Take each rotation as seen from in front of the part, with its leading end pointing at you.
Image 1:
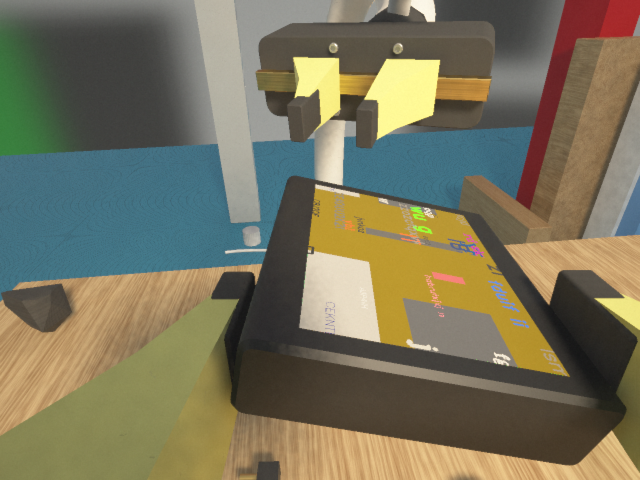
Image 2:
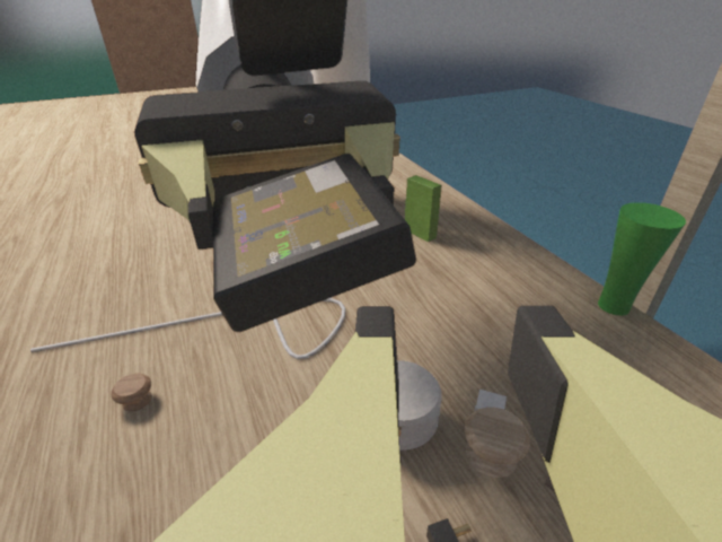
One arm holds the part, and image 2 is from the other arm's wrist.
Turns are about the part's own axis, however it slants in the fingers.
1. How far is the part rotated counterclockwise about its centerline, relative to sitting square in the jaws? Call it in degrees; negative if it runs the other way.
13.6
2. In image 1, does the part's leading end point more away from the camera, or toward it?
away
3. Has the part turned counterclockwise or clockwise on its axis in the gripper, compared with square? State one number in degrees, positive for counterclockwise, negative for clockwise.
13.6
